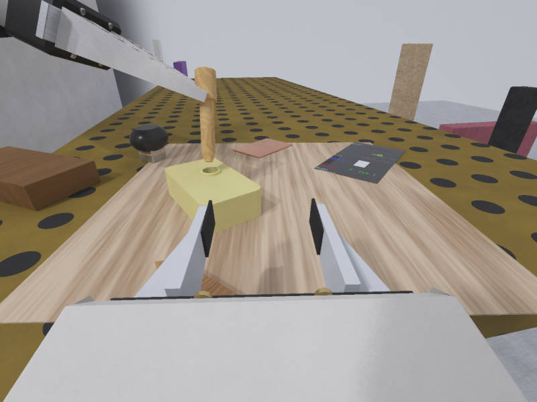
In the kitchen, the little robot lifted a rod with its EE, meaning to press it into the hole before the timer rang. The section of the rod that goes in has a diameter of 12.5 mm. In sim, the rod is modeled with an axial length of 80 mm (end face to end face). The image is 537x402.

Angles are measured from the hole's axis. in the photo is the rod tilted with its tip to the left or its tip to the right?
left

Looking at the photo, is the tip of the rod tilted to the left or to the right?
To the left.

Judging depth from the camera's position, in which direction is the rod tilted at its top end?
Away from the camera's position

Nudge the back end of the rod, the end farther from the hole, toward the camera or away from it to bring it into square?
Toward the camera
